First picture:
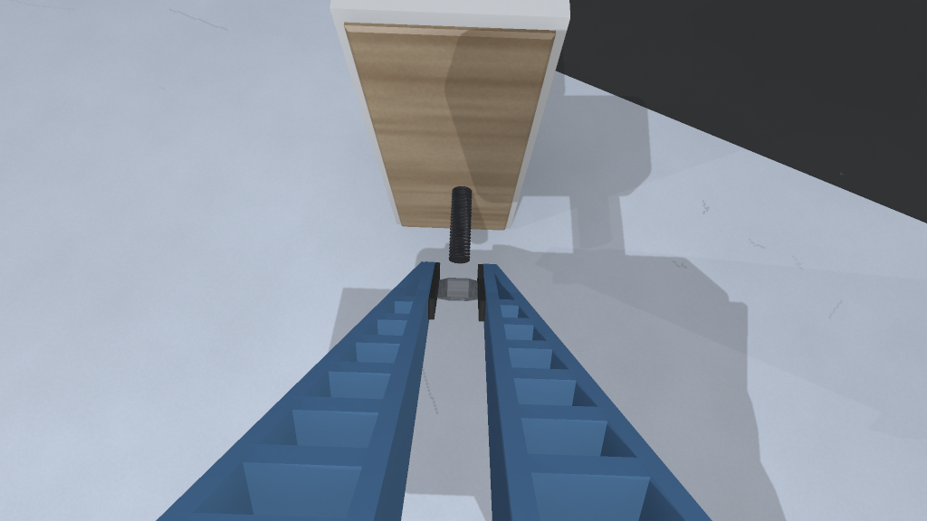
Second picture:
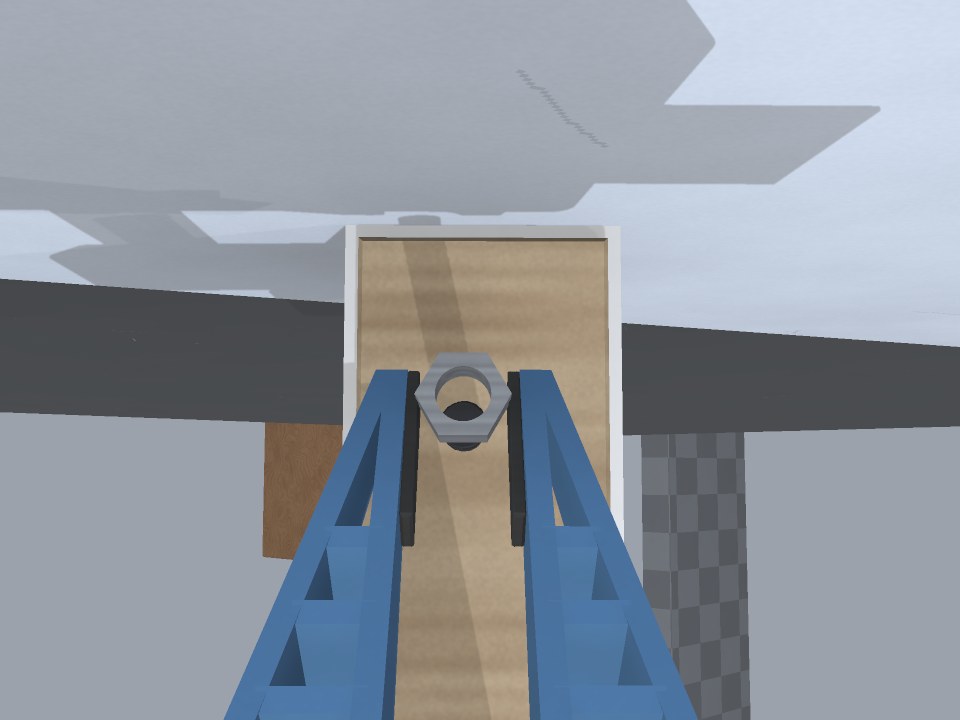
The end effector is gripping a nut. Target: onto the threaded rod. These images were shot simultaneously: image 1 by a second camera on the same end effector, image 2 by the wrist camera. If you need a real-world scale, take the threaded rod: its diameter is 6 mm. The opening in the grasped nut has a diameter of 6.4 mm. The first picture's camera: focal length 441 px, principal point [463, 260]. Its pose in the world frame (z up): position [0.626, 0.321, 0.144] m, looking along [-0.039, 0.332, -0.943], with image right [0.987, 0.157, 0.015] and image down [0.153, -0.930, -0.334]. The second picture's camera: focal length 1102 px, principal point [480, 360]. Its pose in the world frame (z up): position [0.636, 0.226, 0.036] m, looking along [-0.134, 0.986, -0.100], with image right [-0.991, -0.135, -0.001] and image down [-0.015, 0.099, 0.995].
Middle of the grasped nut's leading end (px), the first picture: [458, 280]
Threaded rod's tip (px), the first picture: [459, 260]
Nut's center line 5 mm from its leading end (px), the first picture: [457, 298]
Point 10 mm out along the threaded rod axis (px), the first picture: [457, 295]
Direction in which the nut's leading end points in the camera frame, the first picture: [0.03, -0.98, 0.19]
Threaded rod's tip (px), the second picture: [463, 424]
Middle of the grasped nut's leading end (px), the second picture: [463, 402]
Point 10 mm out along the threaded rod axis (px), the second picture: [463, 420]
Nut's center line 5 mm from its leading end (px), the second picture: [463, 393]
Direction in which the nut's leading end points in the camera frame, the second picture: [0.00, 0.25, 0.97]
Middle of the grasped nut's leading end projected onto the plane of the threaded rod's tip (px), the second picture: [463, 405]
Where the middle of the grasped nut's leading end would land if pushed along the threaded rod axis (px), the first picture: [459, 263]

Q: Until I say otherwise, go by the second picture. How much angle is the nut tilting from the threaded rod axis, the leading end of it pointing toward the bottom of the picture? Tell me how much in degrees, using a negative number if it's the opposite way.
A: 8.5

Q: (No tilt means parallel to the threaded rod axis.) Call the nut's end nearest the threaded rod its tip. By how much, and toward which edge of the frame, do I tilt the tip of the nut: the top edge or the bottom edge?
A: 8.5° toward the top edge

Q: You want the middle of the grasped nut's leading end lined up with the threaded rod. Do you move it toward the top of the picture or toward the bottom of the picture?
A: Down

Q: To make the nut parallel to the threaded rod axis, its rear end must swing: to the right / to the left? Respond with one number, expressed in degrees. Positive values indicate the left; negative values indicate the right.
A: -0.5
